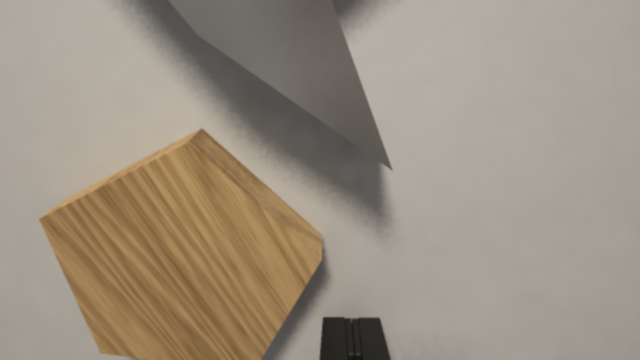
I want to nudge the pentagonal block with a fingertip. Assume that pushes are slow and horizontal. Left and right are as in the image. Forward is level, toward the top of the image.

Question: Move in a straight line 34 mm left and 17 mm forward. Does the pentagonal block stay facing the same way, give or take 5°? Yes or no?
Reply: Yes

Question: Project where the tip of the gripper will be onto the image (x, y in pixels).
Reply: (237, 284)

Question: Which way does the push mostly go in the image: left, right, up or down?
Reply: left
